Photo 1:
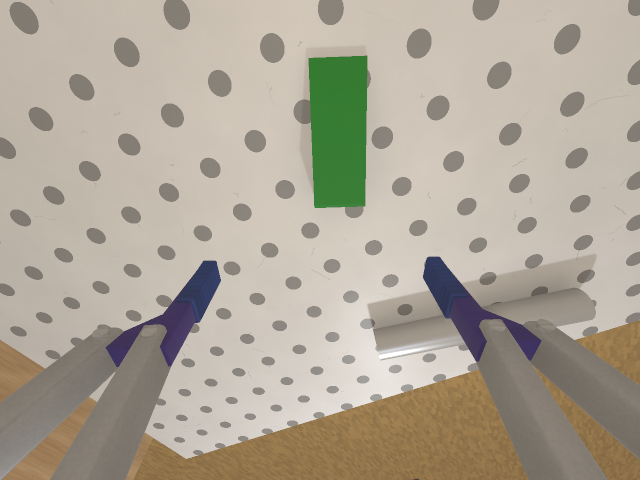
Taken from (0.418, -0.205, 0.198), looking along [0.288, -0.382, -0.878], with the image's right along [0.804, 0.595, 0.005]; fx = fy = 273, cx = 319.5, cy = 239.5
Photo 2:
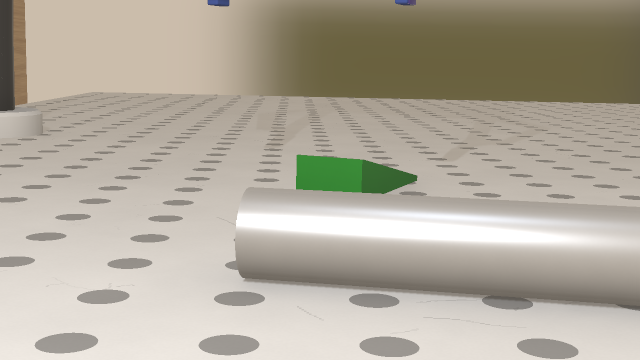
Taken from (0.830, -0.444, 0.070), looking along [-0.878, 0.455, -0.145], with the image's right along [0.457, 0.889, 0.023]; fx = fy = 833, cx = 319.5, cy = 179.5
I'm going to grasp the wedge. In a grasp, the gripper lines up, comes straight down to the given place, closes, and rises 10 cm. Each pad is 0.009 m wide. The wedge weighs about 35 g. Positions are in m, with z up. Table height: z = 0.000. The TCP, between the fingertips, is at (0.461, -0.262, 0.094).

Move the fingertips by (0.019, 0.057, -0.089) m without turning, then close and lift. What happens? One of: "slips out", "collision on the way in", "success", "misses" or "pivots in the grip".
collision on the way in
